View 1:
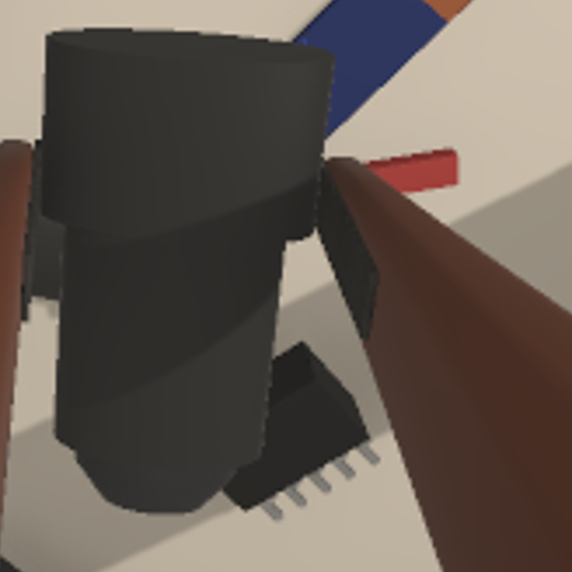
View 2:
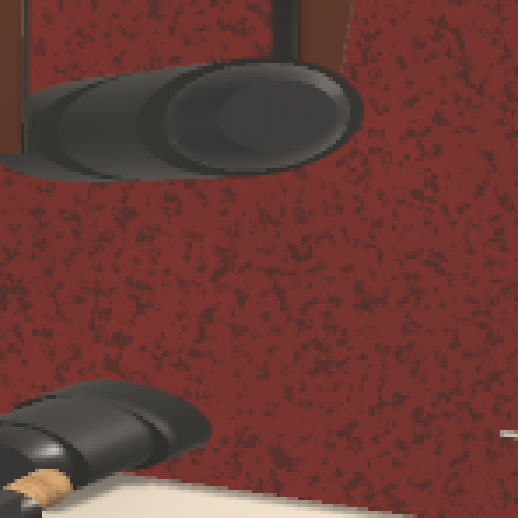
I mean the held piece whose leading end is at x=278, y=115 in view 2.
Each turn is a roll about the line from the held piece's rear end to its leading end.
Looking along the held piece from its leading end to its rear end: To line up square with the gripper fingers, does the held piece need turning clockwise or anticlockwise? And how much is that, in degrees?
5° clockwise

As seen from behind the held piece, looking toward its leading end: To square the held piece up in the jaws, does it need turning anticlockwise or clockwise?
anticlockwise

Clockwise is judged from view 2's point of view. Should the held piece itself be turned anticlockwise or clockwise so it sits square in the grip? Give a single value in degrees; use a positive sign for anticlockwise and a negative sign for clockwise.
-5
